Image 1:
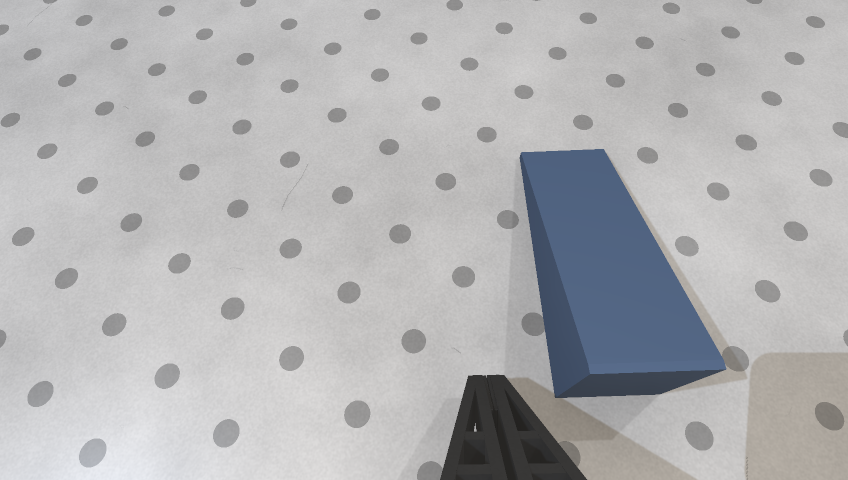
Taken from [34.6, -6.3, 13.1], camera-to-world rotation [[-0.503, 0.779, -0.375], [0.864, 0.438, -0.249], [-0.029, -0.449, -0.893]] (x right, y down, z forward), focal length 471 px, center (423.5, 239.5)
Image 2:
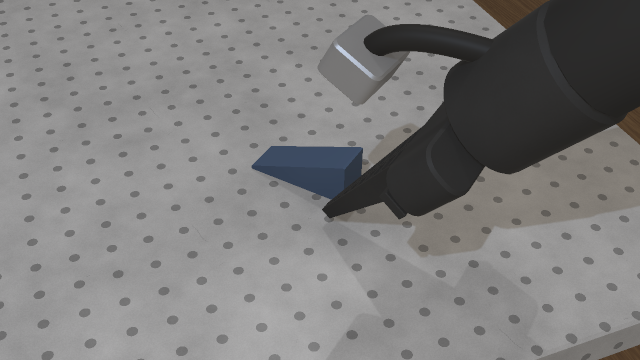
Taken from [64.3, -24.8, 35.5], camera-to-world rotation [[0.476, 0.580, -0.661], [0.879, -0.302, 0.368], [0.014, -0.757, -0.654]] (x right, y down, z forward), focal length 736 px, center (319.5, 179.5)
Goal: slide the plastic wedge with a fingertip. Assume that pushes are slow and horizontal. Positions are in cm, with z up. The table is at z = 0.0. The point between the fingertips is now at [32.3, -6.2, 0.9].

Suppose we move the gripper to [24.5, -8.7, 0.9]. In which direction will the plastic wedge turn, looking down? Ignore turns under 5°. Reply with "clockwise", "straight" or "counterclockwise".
straight

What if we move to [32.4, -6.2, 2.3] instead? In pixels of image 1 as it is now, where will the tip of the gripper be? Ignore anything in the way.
[490, 381]

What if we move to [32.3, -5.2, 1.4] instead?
[527, 409]
